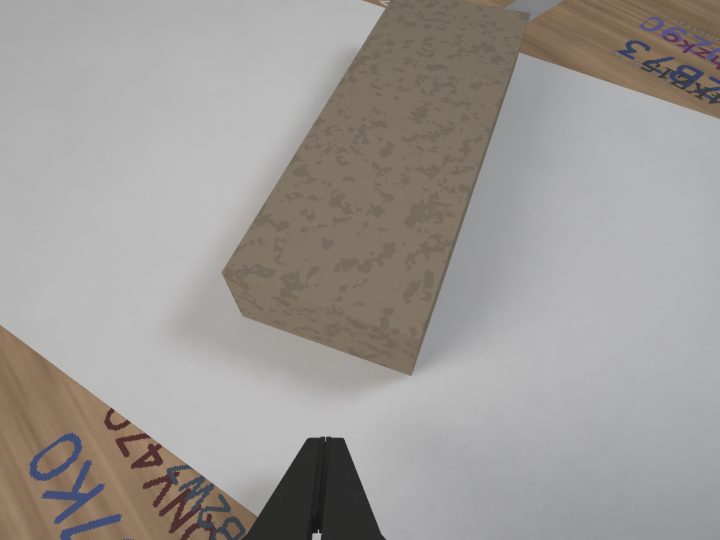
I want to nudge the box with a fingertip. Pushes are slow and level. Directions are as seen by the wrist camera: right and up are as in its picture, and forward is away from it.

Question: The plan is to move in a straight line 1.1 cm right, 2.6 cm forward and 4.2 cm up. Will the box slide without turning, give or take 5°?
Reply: Yes
